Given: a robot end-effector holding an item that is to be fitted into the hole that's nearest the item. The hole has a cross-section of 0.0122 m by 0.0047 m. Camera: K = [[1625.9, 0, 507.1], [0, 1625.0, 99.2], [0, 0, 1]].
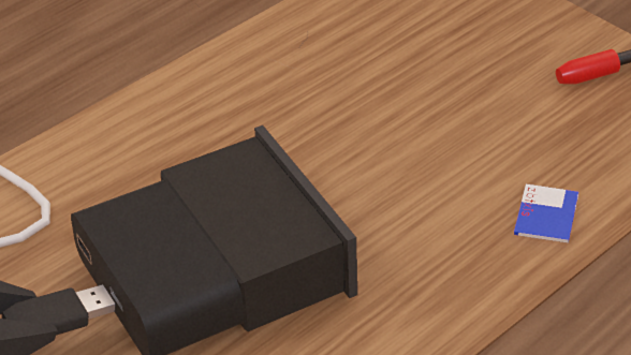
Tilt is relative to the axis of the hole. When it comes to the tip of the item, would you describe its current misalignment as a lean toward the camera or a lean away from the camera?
Away

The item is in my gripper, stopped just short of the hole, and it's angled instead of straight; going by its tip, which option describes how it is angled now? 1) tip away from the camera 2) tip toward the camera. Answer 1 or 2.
1

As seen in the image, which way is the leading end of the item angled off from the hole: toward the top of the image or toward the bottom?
bottom

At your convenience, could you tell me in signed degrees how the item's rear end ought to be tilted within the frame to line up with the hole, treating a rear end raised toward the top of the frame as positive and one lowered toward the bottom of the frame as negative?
-5°

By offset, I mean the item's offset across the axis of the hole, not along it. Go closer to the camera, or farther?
Farther.

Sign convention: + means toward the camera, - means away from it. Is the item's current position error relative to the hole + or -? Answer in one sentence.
The error is +.

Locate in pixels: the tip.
[109, 298]

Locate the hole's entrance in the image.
[116, 298]

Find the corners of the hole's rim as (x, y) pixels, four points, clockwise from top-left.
[109, 285], [121, 303], [123, 312], [110, 293]

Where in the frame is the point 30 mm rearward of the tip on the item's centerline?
[35, 319]

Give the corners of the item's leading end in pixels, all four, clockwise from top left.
[103, 284], [115, 303], [115, 311], [102, 292]

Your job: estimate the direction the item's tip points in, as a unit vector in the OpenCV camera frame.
[0.81, -0.21, 0.55]

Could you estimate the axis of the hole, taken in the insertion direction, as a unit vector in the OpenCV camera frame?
[0.83, -0.32, 0.45]

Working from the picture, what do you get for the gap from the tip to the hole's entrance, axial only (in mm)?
3.2 mm

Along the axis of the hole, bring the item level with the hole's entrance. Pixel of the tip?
[116, 295]

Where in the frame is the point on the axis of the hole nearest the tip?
[108, 301]

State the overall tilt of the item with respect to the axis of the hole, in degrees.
9°
